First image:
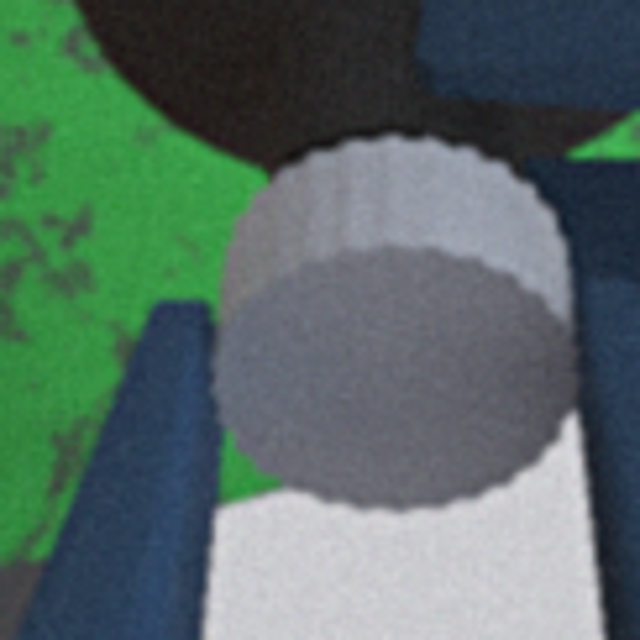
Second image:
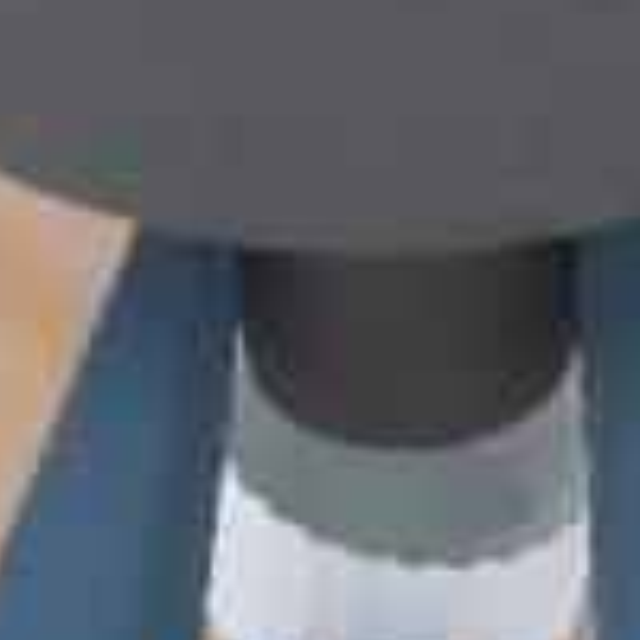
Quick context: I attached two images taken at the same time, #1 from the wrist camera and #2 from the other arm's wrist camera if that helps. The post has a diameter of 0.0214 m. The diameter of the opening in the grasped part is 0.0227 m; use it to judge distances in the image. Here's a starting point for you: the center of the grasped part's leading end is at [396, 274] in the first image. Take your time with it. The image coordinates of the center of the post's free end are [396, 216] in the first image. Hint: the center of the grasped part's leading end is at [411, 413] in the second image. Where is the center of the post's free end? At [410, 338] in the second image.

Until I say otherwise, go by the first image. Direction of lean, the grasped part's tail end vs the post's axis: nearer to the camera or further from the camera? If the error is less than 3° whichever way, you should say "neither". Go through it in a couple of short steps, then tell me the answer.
Leading end at [396, 274]
10 mm back along its center line: [396, 364]
If it were straight, that would be at [396, 379]
The difference has a component of 13.5 px nearer to the camera
At about 8.11 px/mm, that's 13.5 / 8.11 = 1.7 mm
Its tail end leans asin(1.7 / 10) = 10° that way, so its leading end points further from the camera
Answer: Nearer
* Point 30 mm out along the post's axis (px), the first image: [395, 547]
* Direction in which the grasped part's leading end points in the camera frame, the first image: [-0.03, -0.55, 0.84]
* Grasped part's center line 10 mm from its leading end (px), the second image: [390, 528]
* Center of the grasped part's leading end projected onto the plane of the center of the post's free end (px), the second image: [409, 338]
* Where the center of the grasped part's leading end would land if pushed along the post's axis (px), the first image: [396, 216]

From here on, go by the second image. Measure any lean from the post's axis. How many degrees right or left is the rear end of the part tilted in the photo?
10° left.

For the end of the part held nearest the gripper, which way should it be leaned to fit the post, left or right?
right
